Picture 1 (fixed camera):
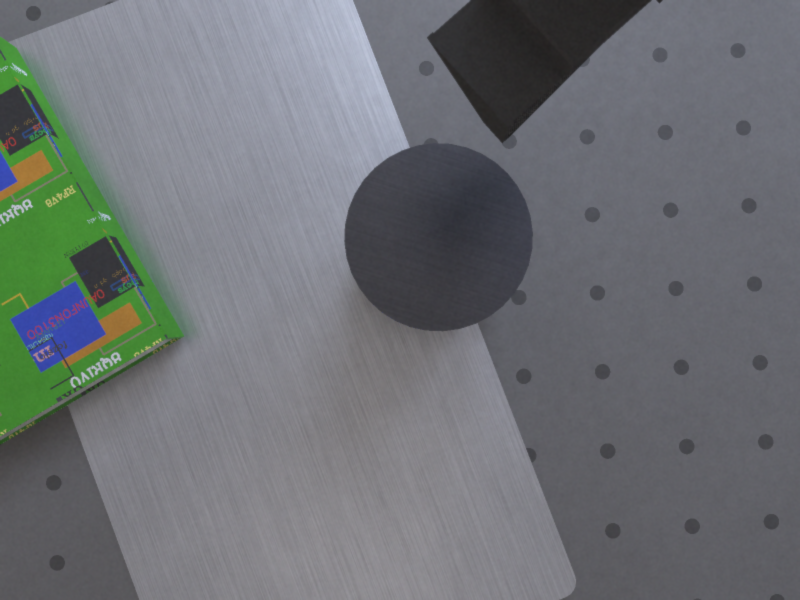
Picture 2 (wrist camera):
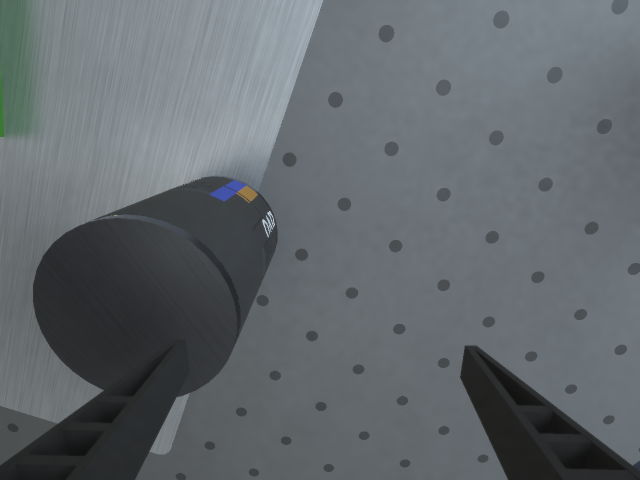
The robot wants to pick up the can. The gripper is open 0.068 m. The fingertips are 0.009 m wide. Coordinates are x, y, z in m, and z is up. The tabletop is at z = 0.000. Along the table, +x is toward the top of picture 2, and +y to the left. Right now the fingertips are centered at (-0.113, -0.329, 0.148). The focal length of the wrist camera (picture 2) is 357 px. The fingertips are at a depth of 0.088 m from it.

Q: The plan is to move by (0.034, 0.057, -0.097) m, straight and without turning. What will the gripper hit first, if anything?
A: The can

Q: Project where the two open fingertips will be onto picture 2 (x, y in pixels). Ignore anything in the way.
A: (136, 171) and (277, 172)

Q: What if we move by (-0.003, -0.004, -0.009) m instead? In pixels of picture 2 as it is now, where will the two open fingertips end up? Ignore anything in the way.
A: (215, 344) and (463, 349)

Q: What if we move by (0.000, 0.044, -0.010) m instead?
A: (45, 331) and (289, 336)

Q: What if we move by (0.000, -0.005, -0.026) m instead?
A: (234, 306) and (450, 310)

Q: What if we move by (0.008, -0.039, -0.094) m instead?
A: (336, 226) and (475, 228)

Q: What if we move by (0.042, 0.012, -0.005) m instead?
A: (120, 184) and (421, 188)

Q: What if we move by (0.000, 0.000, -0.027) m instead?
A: (219, 304) and (431, 308)

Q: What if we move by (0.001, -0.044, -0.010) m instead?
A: (360, 331) and (612, 336)
